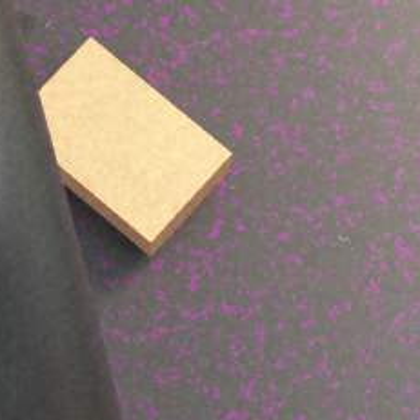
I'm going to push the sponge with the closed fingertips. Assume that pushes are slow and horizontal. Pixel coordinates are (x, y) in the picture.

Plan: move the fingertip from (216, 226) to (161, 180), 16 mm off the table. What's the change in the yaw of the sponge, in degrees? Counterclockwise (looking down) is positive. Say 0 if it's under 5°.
0
